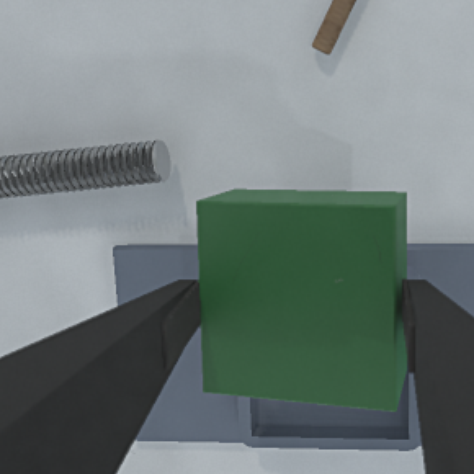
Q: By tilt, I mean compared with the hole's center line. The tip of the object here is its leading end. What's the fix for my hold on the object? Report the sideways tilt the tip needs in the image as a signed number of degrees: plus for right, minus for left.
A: -10°
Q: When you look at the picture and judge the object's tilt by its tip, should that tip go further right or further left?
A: The tip should go further left.
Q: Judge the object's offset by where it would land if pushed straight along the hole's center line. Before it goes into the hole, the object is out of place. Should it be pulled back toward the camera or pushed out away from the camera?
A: Pushed out
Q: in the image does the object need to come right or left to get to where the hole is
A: right
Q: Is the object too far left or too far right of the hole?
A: left
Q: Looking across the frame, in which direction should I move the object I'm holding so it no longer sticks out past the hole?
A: To the right.
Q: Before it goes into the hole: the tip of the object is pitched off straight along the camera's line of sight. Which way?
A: Away from the lens
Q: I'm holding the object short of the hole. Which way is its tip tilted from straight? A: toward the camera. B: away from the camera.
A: B
